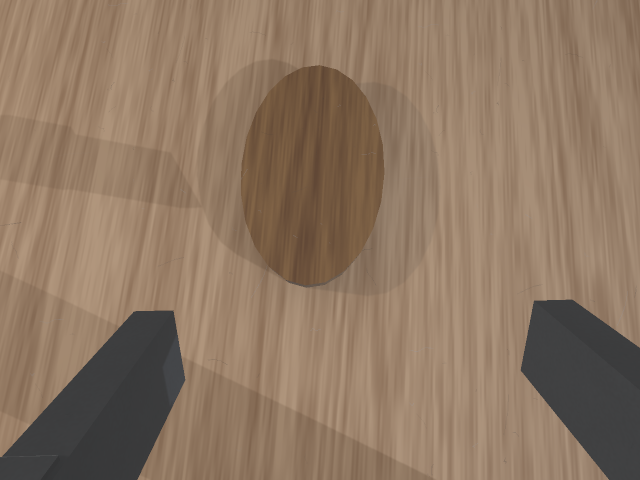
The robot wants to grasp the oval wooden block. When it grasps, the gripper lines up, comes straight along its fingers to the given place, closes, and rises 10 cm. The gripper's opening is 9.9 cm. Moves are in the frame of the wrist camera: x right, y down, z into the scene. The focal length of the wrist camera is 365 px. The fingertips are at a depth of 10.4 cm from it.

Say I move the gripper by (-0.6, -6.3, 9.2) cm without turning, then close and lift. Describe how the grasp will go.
It's held firmly, and lifts cleanly.

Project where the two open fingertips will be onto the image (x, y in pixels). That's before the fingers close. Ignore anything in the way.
(235, 179) and (419, 174)

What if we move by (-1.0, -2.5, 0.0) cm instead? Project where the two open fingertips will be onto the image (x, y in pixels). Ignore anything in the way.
(143, 259) and (491, 250)

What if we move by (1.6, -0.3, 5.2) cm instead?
(263, 303) and (495, 297)

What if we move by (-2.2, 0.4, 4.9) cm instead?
(171, 321) and (408, 315)

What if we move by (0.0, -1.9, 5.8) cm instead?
(230, 264) and (452, 258)
